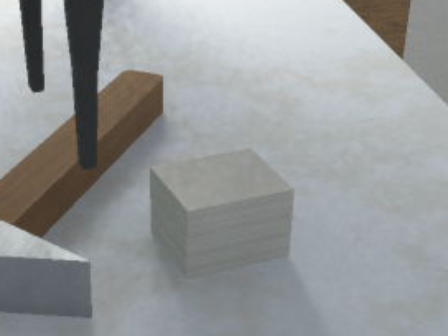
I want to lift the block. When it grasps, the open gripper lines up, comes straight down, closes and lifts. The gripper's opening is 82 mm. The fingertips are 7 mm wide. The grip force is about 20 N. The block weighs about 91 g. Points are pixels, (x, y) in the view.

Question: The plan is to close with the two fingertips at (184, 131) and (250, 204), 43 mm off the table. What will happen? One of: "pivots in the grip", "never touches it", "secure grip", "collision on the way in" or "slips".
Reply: never touches it
